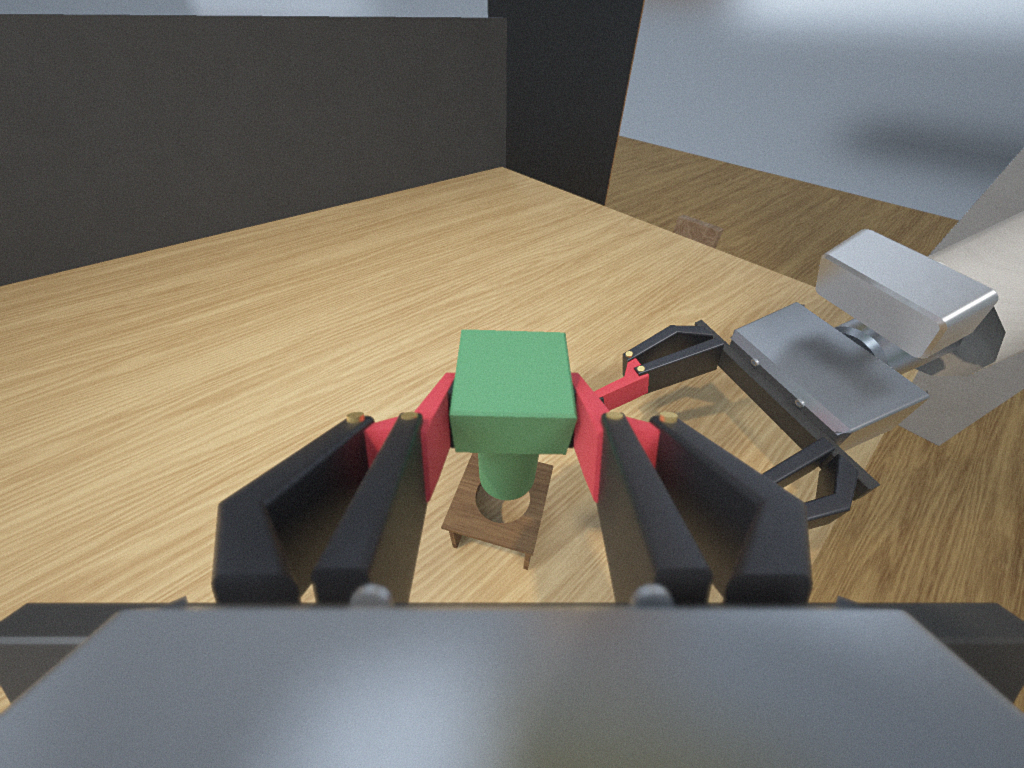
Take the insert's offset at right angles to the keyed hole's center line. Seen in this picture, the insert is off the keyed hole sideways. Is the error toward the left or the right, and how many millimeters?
Toward the right, 2.4 mm
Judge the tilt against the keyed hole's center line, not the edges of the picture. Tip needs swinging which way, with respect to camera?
Toward the camera.
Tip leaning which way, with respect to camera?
Away from the camera.
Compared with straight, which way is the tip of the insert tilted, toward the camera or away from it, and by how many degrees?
Away from the camera, 4.0°
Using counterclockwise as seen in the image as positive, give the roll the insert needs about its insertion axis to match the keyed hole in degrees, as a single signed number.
-15.6
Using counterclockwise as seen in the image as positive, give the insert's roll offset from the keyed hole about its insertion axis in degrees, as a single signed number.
15.6
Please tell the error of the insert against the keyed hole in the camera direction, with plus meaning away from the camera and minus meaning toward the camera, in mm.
-5.6 mm
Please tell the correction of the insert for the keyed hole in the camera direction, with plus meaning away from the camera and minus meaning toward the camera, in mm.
+5.6 mm
